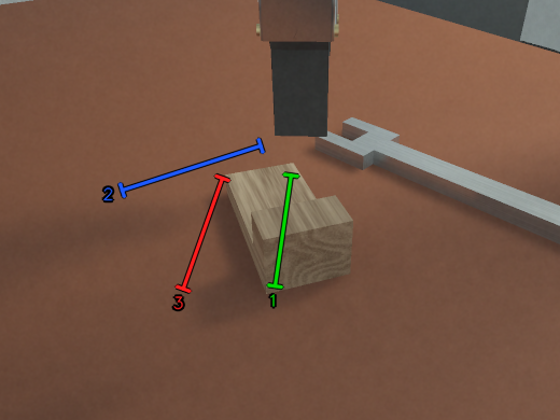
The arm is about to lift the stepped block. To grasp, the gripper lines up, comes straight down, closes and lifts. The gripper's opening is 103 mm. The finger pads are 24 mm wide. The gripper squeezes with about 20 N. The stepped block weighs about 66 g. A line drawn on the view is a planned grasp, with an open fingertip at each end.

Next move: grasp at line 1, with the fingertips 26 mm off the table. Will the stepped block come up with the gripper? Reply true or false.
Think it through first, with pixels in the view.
Open fingertips: [275, 286] and [291, 175]
Way in: clear.
The fingers overlap it by 12 mm from their tips.
Width at the pads: 34 mm
Once gripped, the pads press on it head-on.
Weight: about 66 g
Center of mass: [286, 222], 32 mm horizontally from the middle of where it's gripped
The pads can hold that.
Answer: true
